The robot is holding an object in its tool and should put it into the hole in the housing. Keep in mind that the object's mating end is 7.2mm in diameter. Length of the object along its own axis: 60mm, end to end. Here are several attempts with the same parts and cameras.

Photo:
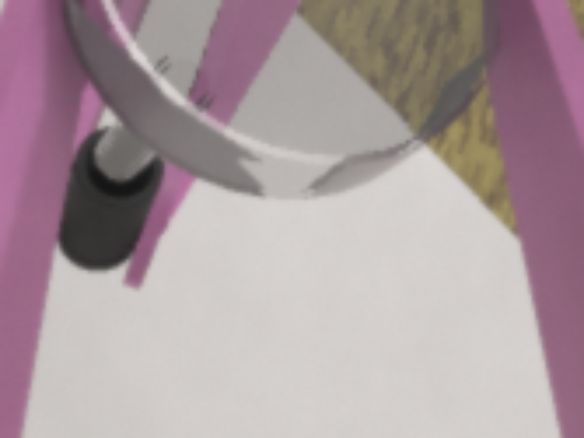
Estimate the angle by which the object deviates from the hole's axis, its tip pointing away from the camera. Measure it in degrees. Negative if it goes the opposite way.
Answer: 2
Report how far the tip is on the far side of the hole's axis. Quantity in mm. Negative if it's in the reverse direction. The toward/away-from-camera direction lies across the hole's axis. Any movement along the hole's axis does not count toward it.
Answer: -1.9
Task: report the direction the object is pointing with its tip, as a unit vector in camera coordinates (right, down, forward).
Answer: [-0.37, 0.40, 0.84]

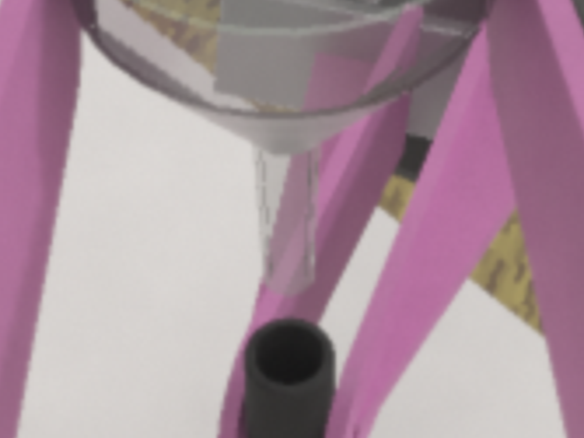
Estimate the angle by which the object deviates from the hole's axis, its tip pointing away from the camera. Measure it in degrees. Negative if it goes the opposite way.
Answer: 0
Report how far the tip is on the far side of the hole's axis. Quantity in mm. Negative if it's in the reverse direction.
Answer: 0.0
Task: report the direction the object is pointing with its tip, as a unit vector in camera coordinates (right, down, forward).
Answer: [0.01, 0.72, 0.69]

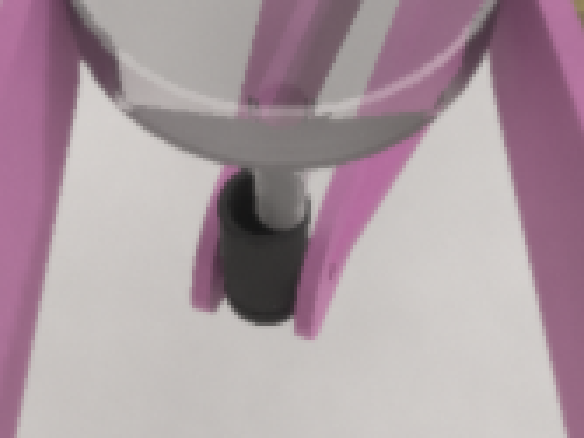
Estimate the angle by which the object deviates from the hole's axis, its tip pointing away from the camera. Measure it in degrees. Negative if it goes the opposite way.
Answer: 3
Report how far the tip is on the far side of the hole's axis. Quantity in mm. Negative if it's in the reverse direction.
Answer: -0.9
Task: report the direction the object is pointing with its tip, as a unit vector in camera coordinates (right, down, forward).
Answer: [-0.01, 0.55, 0.84]

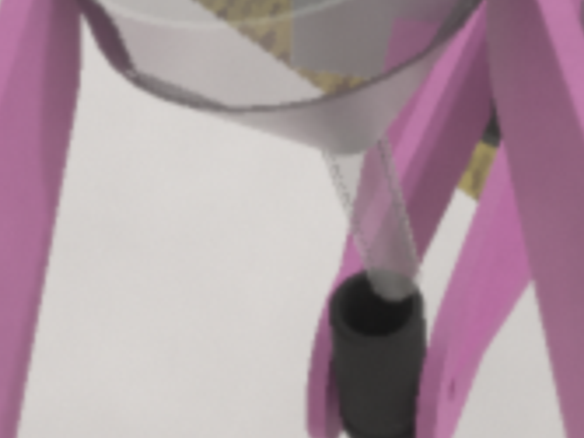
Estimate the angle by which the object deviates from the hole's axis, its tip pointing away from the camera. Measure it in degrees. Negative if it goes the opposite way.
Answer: -2
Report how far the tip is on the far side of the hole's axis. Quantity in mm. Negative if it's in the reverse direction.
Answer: 0.1
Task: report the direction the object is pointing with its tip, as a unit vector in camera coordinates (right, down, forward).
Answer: [0.23, 0.73, 0.64]

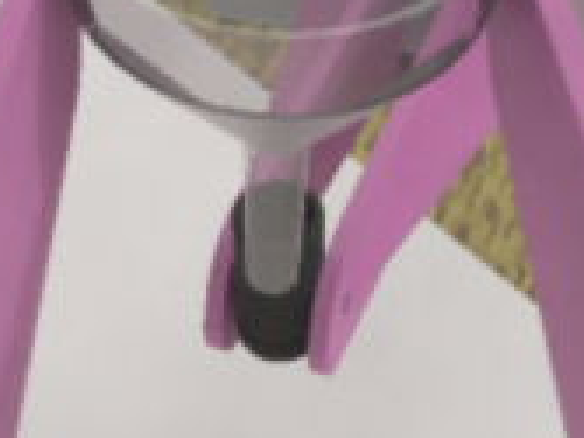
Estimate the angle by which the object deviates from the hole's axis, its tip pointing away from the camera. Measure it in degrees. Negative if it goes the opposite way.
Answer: 1
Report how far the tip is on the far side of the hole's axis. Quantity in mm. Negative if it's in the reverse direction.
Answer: -9.3
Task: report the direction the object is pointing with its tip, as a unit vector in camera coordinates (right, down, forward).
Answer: [-0.03, 0.72, 0.69]
